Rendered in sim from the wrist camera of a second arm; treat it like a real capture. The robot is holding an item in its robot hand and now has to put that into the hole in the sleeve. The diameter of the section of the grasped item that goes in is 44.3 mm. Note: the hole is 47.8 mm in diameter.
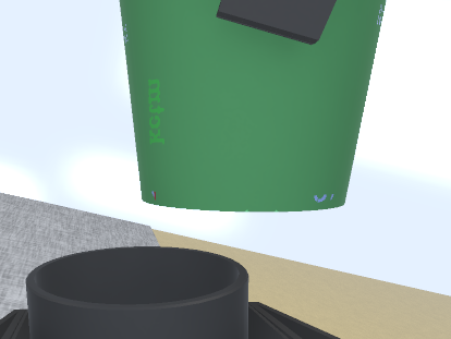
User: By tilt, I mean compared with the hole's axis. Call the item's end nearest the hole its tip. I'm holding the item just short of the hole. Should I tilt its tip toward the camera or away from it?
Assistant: Away from the camera.
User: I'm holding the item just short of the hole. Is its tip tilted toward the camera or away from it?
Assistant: Toward the camera.
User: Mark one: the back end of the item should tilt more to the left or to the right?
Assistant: left
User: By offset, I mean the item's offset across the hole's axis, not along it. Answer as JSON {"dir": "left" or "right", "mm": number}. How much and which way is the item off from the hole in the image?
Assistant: {"dir": "right", "mm": 24.0}
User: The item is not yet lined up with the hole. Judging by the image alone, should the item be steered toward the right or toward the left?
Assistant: Toward the left
